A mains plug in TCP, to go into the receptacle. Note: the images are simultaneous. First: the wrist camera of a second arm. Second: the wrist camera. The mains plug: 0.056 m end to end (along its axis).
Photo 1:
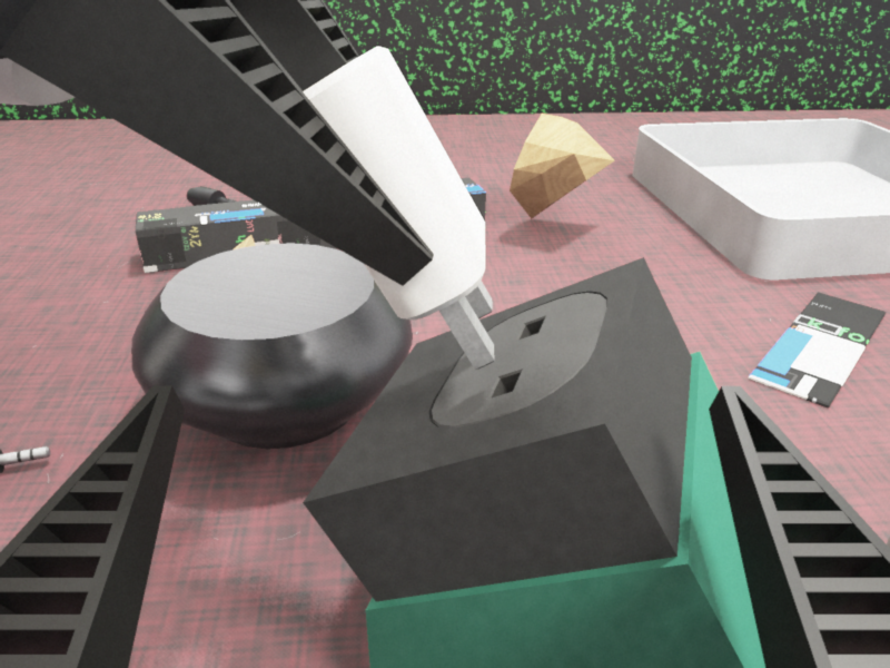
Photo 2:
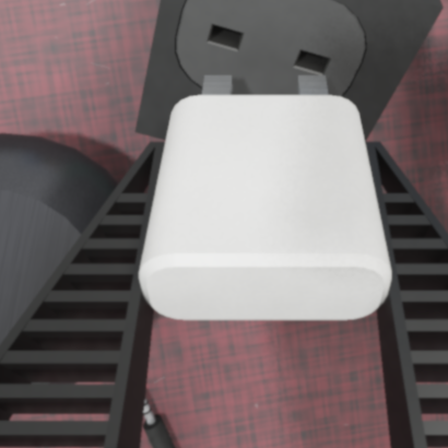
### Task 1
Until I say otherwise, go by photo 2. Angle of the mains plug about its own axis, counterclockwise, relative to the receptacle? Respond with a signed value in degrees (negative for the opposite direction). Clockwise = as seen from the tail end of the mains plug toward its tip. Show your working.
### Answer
Across its tip, its midline runs from x=205, y=80 to x=324, y=80
Matched to the receptacle, that would run from x=206, y=67 to x=321, y=94
So it's rolled about 16° counterclockwise
So: 16

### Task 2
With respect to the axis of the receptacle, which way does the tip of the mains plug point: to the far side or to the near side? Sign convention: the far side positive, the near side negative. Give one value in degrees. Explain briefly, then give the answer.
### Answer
Tip at x=265, y=80
50 mm back along its center line: x=265, y=261
If it were straight, that would be at x=243, y=261
The difference has a component of 1.7 px to the near side
At about 3.52 px/mm, that's 1.7 / 3.52 = 0.5 mm
Its tail end leans asin(0.5 / 50) = 1° that way, so its tip points to the far side
So: 1

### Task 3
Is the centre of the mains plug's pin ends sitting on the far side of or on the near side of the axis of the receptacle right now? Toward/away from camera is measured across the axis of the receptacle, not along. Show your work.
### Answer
Photo 2: tip at x=265, y=80, receptacle at x=269, y=50
Photo 1: tip at x=485, y=333, receptacle at x=518, y=354
Let g be the gap along the axis, d the offset away from photo 2's camera, and s the offset to the right in photo 2
s ≈ -0.1 mm
In photo 2 it looks 7.2 mm out along the axis: 0.56 g + 0.83 d = 7.2
In photo 1 it looks 7.0 mm out along the axis: 0.93 g + 0.1 d - 0.35 s = 7.0
Solving: g = 7.1 mm, d = 3.9 mm
So: Far side
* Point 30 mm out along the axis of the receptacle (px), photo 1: x=445, y=225
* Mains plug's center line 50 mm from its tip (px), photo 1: x=350, y=107
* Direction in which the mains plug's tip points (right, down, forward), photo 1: [0.49, 0.79, 0.37]
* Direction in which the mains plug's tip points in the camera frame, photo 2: [0.00, -0.63, 0.77]
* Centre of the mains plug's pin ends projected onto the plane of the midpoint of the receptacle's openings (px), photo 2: x=267, y=63
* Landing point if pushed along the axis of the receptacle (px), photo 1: x=501, y=361

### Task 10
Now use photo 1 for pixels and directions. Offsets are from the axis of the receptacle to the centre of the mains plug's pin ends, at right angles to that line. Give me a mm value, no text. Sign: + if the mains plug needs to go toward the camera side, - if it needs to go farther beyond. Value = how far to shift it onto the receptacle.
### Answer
1.2
